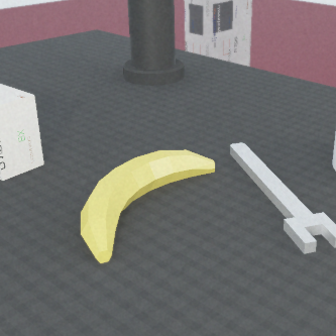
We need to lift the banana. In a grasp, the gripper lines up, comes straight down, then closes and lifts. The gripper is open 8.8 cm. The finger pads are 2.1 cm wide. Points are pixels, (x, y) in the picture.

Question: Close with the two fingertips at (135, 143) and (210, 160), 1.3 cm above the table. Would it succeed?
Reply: No
